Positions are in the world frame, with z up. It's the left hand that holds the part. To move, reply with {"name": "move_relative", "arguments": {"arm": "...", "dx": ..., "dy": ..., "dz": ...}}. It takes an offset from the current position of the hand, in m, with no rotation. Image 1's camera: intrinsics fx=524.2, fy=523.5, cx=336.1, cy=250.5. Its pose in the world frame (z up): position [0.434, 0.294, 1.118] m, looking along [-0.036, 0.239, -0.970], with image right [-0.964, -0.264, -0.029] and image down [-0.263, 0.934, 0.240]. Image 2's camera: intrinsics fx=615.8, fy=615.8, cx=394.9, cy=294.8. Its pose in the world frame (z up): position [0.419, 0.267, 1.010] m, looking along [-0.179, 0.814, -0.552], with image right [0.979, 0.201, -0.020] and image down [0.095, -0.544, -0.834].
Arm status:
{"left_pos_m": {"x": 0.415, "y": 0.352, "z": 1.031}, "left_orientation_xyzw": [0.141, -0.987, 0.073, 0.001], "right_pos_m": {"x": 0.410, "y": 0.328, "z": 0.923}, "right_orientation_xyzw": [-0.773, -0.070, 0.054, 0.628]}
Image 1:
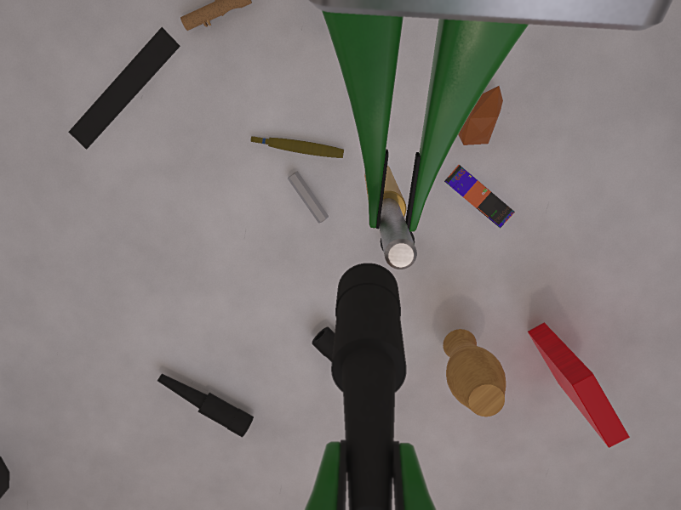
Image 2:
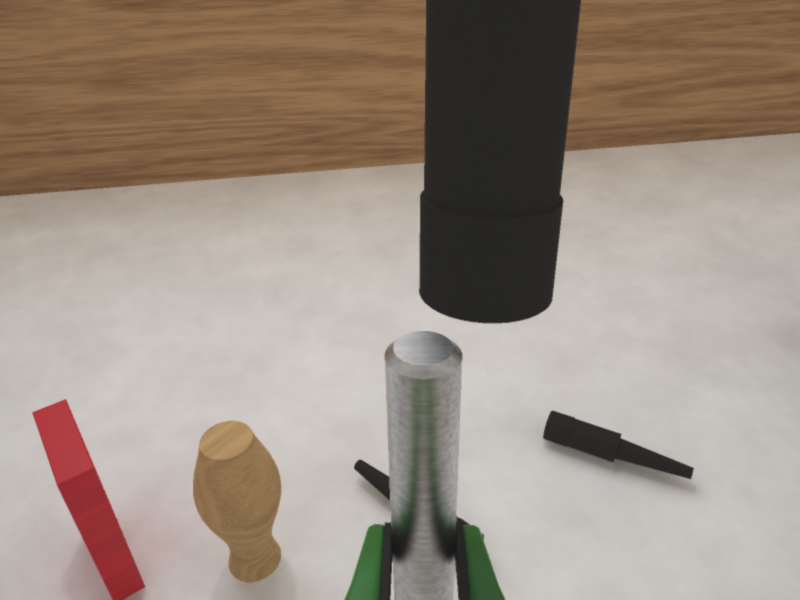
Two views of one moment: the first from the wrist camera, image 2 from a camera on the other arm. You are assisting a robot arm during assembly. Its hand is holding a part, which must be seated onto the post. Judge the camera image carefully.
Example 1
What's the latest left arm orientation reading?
[0.141, -0.987, 0.073, 0.001]

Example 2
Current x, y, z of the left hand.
{"x": 0.415, "y": 0.352, "z": 1.031}
